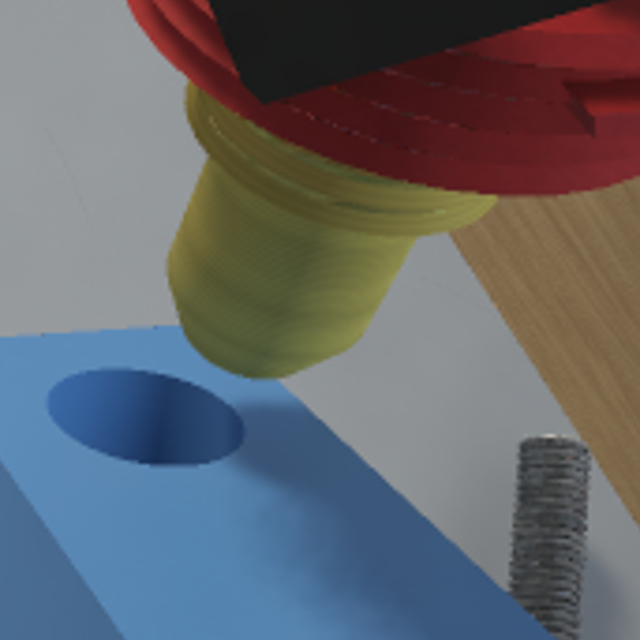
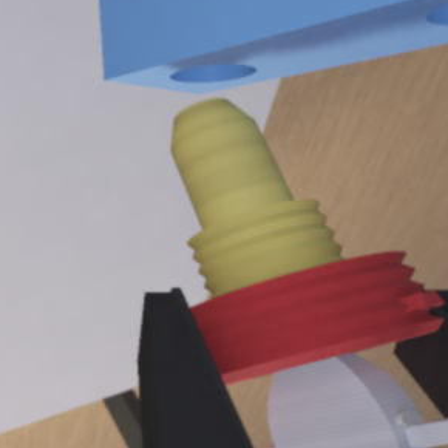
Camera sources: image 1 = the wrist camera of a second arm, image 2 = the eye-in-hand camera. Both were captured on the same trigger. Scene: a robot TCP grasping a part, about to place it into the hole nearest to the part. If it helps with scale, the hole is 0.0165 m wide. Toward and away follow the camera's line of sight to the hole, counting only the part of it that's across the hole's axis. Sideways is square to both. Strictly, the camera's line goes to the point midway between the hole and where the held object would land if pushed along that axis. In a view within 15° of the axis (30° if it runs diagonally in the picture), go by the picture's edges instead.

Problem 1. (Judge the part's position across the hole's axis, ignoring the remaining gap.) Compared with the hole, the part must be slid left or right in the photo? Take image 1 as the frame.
Left
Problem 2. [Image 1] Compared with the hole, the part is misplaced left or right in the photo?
Right
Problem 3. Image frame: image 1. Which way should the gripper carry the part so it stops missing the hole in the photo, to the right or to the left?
It should carry it to the left.
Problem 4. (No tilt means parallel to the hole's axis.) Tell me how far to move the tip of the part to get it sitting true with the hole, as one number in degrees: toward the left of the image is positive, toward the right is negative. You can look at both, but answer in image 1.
-9.2°
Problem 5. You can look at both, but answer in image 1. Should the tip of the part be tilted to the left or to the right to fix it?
The tip should be tilted to the right.
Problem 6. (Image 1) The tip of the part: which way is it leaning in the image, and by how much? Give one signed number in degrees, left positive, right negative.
9.2°
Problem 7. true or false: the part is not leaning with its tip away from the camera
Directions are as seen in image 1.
false
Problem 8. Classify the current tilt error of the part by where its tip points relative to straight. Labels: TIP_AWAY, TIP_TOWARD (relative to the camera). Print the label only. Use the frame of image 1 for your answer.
TIP_AWAY
